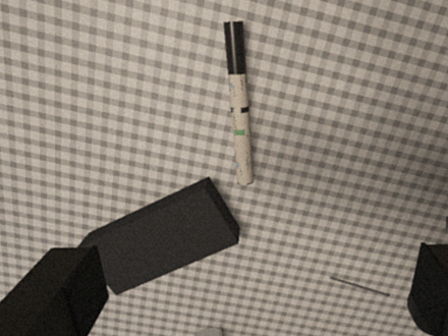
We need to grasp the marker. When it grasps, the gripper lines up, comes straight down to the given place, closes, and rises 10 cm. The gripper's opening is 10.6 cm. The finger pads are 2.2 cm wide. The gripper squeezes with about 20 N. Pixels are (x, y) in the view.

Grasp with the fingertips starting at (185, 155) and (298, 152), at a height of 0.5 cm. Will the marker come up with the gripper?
Yes
